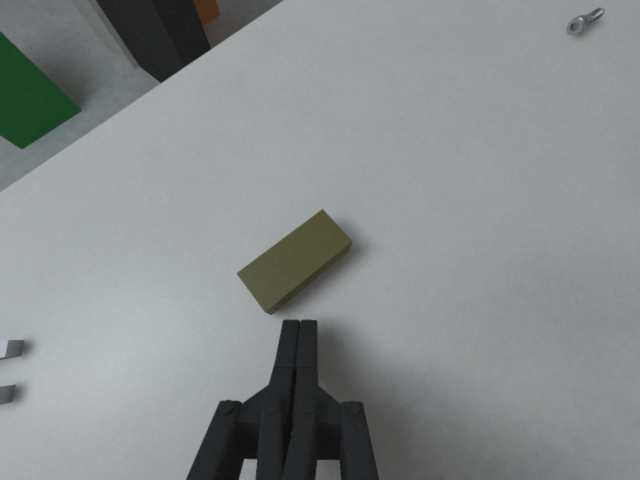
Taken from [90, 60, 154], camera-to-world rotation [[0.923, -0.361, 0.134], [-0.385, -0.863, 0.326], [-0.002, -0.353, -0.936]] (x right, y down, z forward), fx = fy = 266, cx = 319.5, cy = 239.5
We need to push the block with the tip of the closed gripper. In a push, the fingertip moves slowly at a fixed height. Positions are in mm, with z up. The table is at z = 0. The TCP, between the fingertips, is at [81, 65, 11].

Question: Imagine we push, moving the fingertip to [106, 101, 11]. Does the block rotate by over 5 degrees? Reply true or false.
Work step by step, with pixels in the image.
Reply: The push goes from [300, 337] to [319, 256].
In the image, it goes mostly up.
The center of mass is at [297, 261].
The push's line passes right of the center of mass.
Pushing up, right of the center of mass, turns it counterclockwise.
Answer: true

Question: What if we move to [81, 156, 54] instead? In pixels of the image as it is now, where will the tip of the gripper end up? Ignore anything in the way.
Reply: [223, 144]

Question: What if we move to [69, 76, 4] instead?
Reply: [272, 327]
